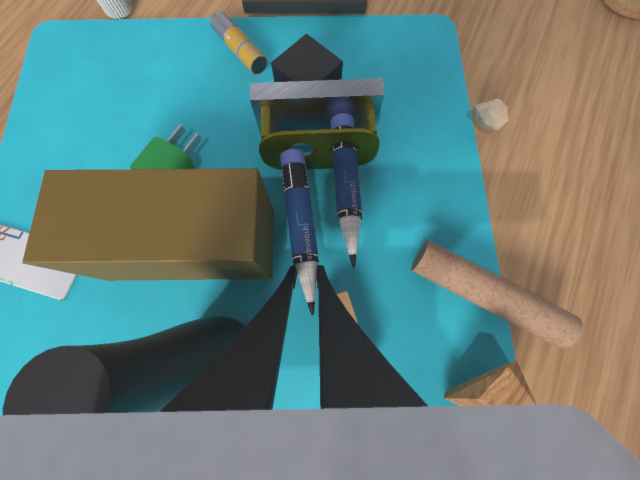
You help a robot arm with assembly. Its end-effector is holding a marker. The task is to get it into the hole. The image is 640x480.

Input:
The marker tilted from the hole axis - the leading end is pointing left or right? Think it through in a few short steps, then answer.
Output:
Leading end at (292,153)
50 mm back along its center line: (303,239)
If it were straight, that would be at (294,239)
The difference has a component of 8.3 px right
At about 1.9 px/mm, that's 8.3 / 1.9 = 4.4 mm
Its tail end leans asin(4.4 / 50) = 5° that way, so its leading end points left
So: Left
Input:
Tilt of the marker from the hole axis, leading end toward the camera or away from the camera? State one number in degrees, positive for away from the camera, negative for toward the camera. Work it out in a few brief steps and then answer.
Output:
If it were straight, the marker would be seen about 59° from end-on
It's seen about 61° from end-on
Its tail end leans 61 - 59 = 2° away from the camera, so its leading end points toward the camera
So: -2
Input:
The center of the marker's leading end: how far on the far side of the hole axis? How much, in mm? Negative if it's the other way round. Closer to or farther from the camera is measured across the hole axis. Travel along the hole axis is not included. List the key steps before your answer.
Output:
Leading end at (292,153), hole at (301,151)
Gap along the axis ≈ 2.9 mm
Pushed straight in, it lands at (292,149)
Its miss has a component of 2.8 px toward the camera
Scale that way ≈ 0.95 px/mm
Offset = 2.8 / 0.95 = 2.9 mm
So: -2.9
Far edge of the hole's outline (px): (301,158)
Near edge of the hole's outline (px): (301,144)
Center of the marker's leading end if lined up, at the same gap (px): (301,156)
